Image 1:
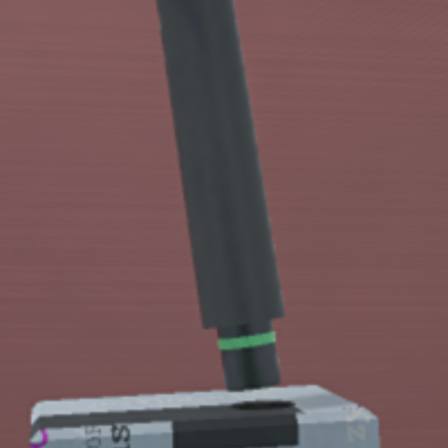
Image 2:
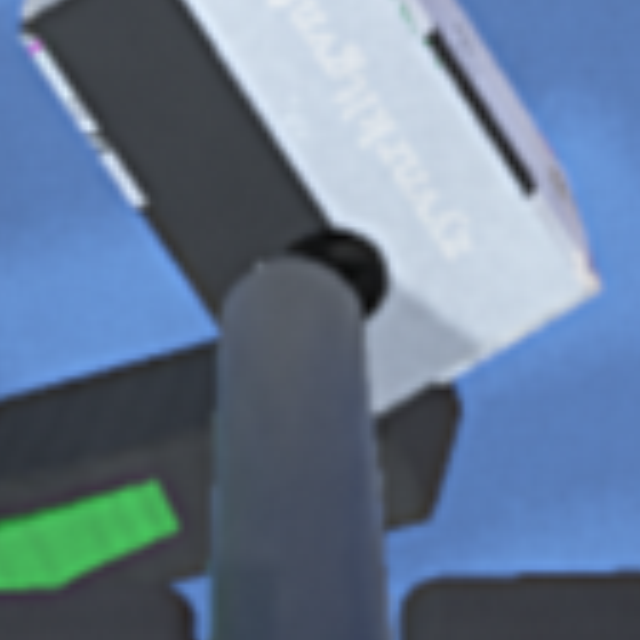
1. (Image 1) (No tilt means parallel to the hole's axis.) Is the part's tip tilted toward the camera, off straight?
Yes.

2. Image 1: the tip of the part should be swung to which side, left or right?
left

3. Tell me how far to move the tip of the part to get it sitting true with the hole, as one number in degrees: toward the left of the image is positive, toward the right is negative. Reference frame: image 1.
6°

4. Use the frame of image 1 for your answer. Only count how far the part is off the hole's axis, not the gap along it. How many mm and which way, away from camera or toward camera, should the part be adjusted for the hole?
2.3 mm away from the camera.

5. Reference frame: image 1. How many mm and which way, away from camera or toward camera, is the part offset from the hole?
2.3 mm toward the camera.

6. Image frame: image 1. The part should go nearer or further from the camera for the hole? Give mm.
Further, 2.3 mm.

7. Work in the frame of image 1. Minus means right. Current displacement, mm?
0.7 mm
